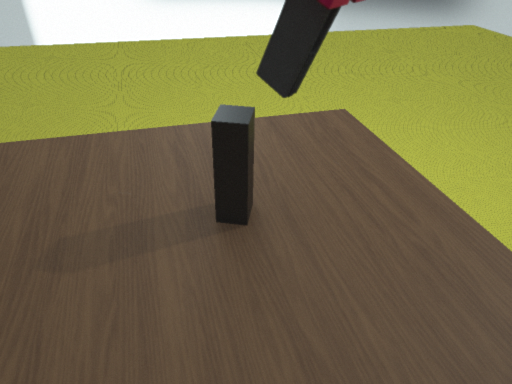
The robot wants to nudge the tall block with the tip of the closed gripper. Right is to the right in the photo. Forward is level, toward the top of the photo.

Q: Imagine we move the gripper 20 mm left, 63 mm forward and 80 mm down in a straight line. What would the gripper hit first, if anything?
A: The tall block
